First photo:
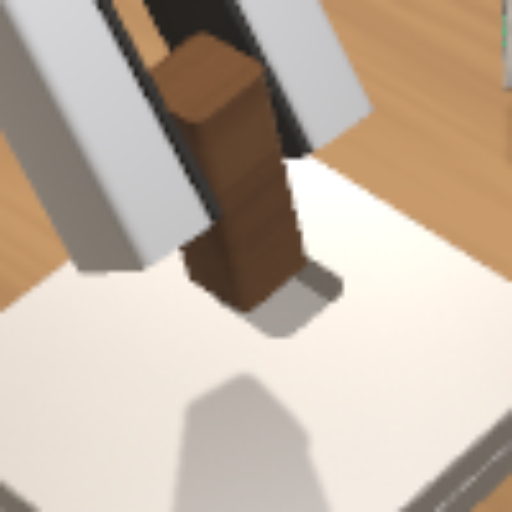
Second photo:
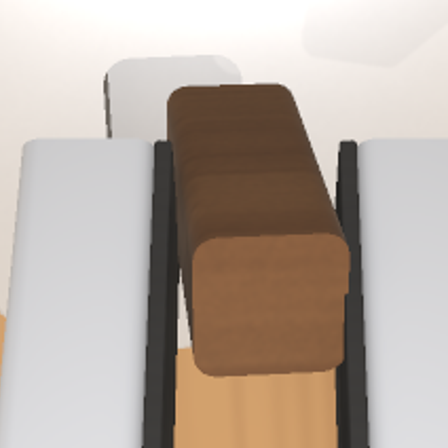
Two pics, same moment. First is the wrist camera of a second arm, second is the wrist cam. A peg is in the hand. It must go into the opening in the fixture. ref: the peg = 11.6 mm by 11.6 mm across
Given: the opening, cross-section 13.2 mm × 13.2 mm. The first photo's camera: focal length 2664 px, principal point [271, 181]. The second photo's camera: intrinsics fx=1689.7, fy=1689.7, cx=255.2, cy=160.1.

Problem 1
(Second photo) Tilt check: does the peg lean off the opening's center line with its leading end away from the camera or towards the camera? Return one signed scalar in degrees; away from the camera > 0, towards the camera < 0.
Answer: -6
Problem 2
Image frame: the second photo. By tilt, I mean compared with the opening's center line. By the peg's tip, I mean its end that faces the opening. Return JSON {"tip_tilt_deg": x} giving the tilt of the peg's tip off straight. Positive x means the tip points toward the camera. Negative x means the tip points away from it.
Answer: {"tip_tilt_deg": 6}
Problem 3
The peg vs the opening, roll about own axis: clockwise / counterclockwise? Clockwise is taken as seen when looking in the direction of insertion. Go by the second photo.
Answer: clockwise
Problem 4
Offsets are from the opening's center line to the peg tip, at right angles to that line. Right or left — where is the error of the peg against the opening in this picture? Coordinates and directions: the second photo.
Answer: Right
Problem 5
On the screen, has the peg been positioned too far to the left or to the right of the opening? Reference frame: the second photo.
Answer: It has been positioned too far to the right.
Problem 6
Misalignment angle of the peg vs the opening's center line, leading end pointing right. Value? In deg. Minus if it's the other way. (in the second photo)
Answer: -5
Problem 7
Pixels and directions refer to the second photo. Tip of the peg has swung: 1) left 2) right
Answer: 1
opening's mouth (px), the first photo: [277, 288]
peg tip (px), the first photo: [247, 267]
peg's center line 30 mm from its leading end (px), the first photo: [201, 87]
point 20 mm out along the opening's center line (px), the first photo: [274, 176]
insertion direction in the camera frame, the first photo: [0.03, 0.70, 0.71]
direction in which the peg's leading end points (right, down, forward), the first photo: [0.17, 0.71, 0.69]
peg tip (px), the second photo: [230, 144]
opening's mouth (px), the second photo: [175, 123]
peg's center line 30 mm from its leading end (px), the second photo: [268, 296]
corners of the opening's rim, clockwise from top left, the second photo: [101, 59], [241, 53], [246, 186], [110, 192]
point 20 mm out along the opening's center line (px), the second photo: [169, 185]
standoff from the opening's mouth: 8 mm
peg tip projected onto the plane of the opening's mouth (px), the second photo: [230, 120]
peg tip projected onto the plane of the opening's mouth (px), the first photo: [249, 312]
